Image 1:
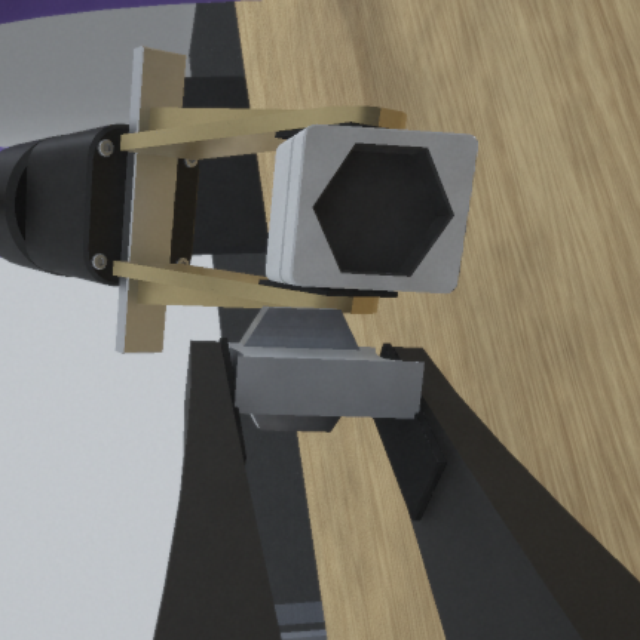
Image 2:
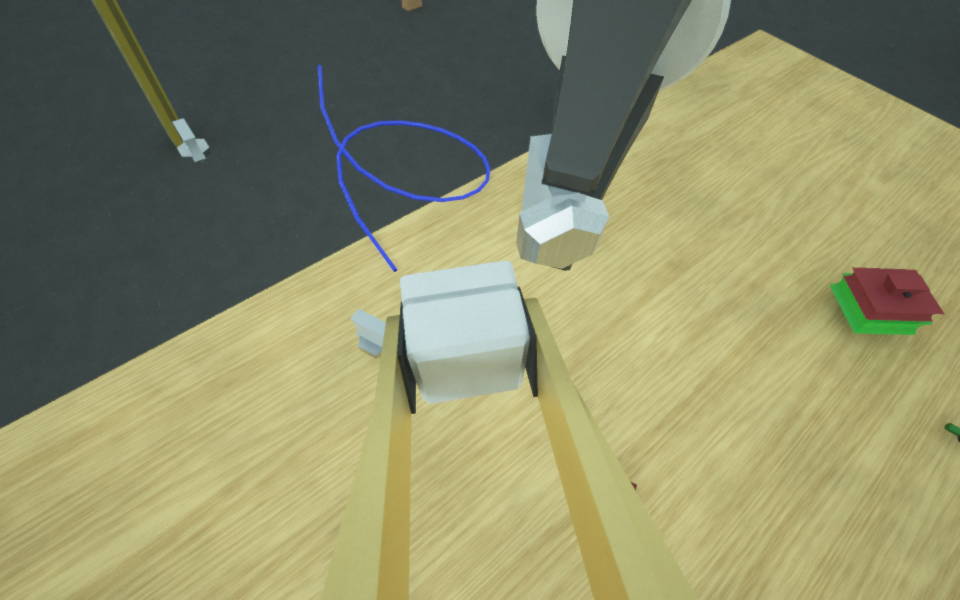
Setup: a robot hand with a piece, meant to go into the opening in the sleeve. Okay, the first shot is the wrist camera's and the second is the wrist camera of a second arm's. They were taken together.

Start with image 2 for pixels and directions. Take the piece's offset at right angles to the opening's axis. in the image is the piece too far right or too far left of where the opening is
too far right
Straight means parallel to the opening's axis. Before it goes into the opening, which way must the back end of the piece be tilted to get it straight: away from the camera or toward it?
The back end must be tilted 2° away from the camera.
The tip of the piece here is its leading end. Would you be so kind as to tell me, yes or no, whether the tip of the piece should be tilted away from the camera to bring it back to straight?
No
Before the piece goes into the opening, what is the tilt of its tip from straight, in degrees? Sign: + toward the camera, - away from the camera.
-2°
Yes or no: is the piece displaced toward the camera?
Yes
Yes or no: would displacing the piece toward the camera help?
No
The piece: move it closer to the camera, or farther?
Farther
